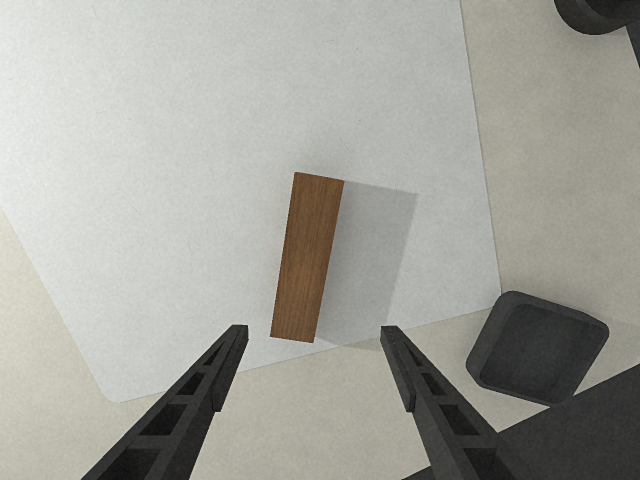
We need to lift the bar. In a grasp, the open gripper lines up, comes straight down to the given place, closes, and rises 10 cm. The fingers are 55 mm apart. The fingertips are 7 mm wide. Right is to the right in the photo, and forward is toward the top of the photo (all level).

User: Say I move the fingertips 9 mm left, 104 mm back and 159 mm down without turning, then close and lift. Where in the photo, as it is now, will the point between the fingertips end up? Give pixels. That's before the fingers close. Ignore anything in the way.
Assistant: [307, 339]

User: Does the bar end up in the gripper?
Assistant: No
